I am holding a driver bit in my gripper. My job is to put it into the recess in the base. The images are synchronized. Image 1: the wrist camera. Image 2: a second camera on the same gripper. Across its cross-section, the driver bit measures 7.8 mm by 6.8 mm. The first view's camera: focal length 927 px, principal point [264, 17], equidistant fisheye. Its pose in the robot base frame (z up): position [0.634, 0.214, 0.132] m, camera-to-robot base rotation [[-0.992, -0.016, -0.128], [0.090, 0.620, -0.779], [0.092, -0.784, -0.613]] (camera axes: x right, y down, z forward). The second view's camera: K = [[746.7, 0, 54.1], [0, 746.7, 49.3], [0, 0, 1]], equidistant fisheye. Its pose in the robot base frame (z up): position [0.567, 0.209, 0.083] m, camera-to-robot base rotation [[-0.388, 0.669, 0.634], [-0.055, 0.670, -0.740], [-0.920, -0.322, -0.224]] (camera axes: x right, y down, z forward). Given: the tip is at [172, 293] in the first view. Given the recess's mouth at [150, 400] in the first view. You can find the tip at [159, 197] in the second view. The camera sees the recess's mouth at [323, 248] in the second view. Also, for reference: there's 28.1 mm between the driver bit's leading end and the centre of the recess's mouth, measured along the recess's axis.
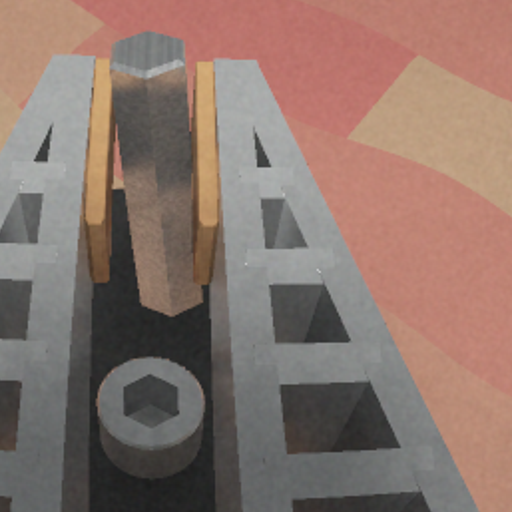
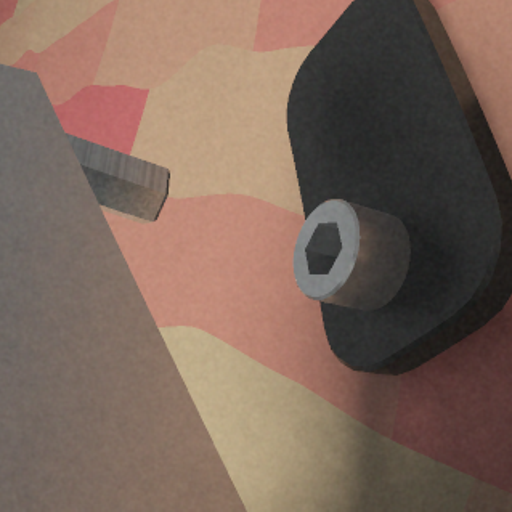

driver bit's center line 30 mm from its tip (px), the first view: [149, 73]
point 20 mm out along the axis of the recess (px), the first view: [150, 323]
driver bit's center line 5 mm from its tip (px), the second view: [121, 185]
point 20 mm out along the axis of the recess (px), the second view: [204, 216]
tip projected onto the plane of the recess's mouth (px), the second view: [335, 246]
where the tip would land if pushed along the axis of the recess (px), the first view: [169, 408]
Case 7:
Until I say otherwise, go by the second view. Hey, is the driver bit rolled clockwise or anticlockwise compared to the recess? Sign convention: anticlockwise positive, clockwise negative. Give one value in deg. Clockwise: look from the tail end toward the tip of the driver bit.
-1
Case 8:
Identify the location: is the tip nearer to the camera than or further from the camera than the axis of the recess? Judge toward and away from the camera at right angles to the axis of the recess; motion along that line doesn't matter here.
nearer
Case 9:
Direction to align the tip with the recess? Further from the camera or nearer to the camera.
further
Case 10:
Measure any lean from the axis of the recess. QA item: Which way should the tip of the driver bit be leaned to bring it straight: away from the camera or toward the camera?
The tip should be leaned 9° away from the camera.
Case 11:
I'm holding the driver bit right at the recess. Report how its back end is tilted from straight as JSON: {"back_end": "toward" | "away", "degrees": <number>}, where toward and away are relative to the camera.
{"back_end": "away", "degrees": 9}
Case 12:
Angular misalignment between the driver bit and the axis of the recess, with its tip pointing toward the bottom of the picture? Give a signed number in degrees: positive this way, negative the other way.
2
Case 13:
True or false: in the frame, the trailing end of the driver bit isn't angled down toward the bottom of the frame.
True
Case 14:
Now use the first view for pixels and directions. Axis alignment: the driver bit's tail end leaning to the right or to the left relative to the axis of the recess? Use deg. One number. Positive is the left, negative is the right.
5
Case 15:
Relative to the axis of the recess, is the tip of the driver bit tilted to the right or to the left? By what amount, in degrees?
right, 5 degrees
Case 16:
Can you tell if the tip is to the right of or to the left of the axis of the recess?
right
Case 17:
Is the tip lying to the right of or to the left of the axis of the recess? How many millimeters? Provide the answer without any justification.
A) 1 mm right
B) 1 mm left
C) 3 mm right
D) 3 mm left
C
